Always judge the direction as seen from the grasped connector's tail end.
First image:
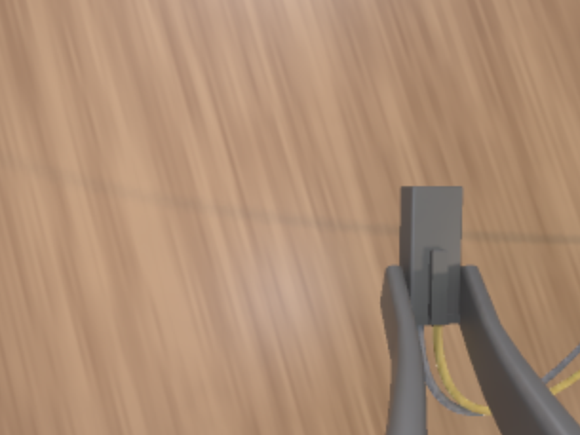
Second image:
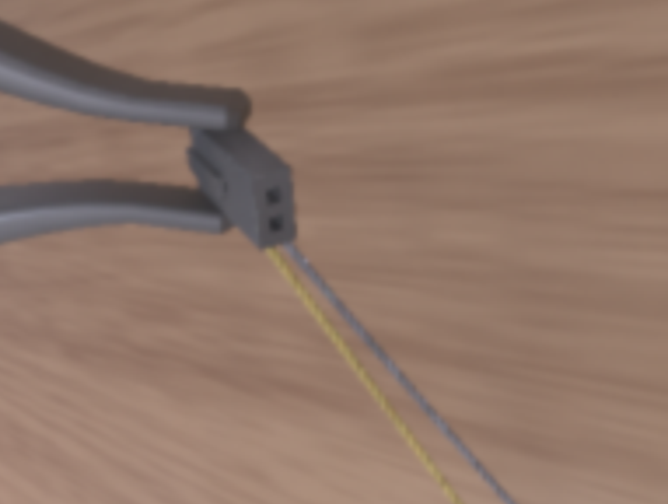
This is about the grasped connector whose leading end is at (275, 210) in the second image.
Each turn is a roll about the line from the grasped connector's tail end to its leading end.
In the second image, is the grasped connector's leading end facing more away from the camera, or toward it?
Toward

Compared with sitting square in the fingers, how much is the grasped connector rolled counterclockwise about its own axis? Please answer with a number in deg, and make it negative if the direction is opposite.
-11

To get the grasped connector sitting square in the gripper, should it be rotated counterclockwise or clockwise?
Counterclockwise
